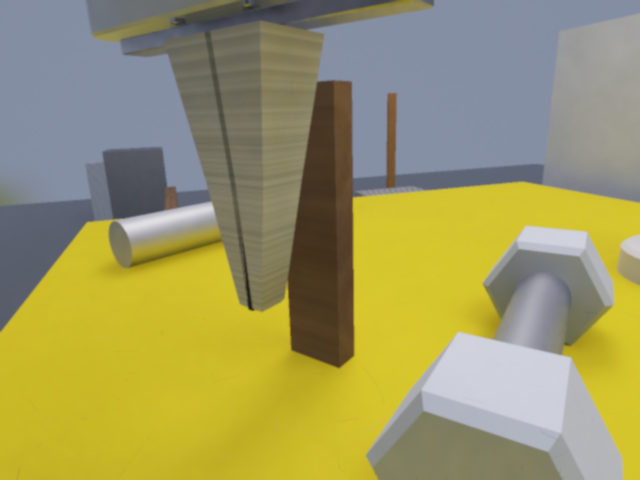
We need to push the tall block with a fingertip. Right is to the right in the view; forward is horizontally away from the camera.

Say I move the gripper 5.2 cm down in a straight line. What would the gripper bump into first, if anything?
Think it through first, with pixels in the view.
Path of the gripper's tip: (262, 304) to (270, 415)
Height above the table: 4.1 cm to -1.1 cm
After 4.1 cm, a finger hits the table at (256, 400).
Answer: The table
